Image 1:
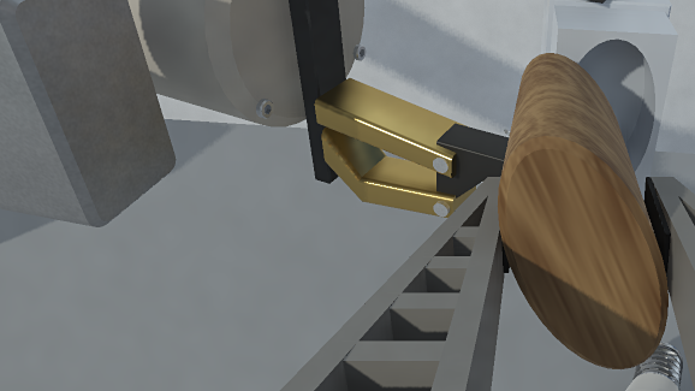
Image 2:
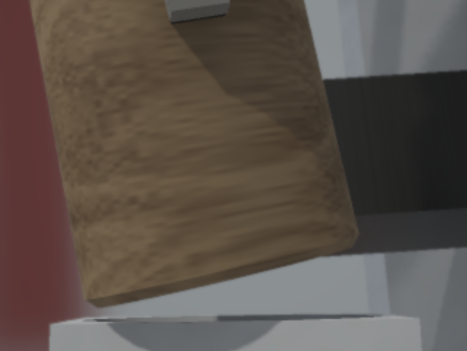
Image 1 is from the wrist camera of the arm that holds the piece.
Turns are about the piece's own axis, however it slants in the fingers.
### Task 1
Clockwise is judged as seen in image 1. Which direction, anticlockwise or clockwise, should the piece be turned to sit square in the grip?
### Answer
clockwise
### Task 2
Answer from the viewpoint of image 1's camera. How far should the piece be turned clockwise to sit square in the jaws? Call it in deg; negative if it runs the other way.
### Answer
22
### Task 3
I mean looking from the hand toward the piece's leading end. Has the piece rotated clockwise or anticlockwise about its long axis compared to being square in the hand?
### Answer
anticlockwise
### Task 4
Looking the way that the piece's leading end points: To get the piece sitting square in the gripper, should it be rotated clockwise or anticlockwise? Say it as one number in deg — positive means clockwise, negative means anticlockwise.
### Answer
22
